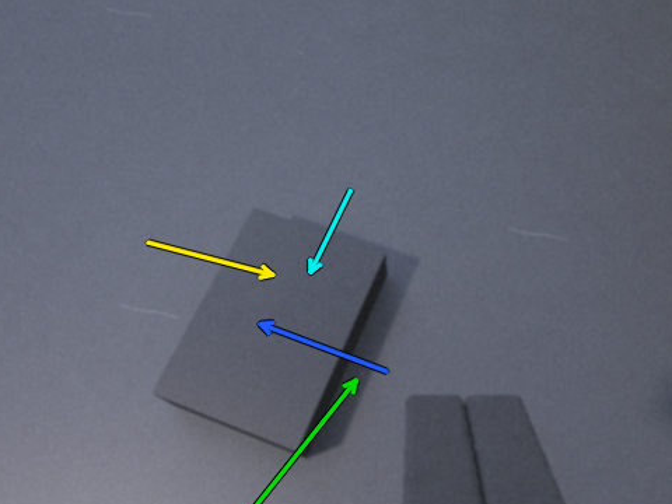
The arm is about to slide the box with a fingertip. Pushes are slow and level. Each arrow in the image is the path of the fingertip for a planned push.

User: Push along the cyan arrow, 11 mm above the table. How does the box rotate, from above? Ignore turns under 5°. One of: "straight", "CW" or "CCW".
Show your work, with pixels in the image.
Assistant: The push goes from (350, 190) to (310, 272).
In the image, it goes mostly down.
The center of mass is at (279, 328).
The push's line passes through the center of mass.
Pushing down, through the center of mass, slides it with almost no turn.
Answer: straight
